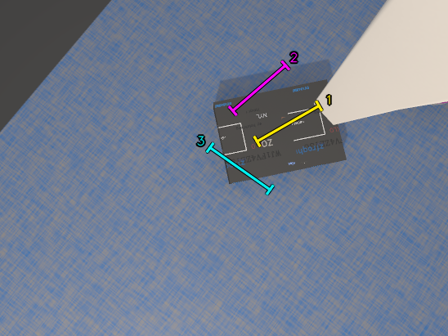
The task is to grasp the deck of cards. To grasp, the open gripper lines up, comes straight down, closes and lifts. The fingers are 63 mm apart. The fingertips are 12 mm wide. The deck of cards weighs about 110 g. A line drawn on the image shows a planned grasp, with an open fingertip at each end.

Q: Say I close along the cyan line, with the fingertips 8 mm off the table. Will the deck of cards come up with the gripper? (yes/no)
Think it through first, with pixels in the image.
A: Open fingertips: [210, 147] and [270, 189]
Way in: clear.
The fingers overlap it by 11 mm from their tips.
They meet a corner or a slope.
That's too steep for friction to hold.
Answer: no
